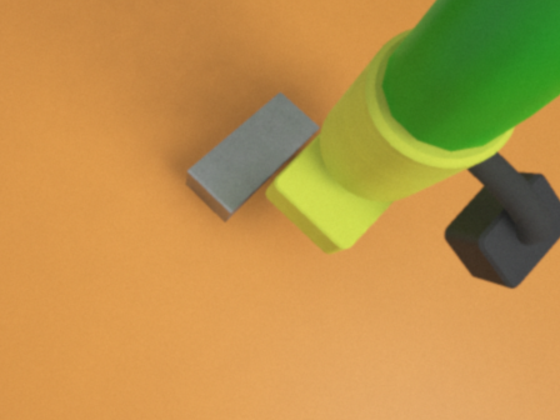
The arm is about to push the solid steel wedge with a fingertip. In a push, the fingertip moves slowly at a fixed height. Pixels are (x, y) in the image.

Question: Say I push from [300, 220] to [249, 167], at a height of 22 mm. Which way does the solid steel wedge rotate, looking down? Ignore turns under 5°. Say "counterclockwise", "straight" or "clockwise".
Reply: straight
